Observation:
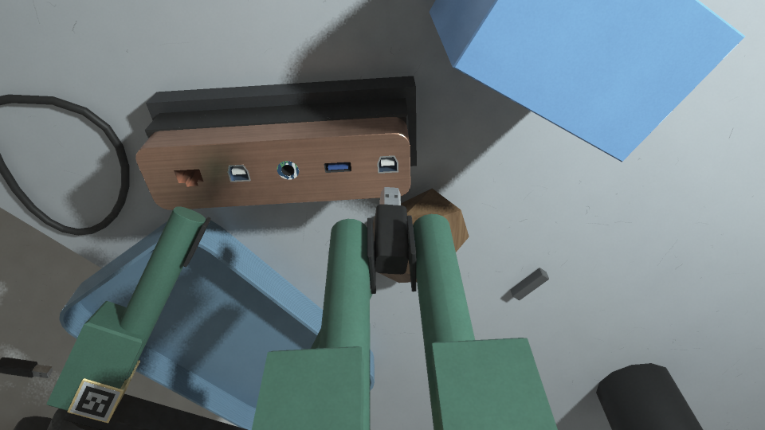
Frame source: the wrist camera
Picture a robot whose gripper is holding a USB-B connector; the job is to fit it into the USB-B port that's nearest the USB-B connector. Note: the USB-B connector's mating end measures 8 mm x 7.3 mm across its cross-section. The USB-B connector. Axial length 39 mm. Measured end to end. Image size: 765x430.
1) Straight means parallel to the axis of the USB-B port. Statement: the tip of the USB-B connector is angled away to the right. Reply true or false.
true
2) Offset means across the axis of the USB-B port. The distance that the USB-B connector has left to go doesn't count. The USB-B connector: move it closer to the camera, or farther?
Farther
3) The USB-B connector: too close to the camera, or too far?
Too close
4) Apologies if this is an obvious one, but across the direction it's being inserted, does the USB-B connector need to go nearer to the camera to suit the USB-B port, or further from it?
further
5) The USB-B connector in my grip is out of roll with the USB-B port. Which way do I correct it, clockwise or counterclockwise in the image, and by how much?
Counterclockwise, by 9°.
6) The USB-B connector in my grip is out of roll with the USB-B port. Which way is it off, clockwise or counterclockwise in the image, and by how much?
Clockwise, by 9°.
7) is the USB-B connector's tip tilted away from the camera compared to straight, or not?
no
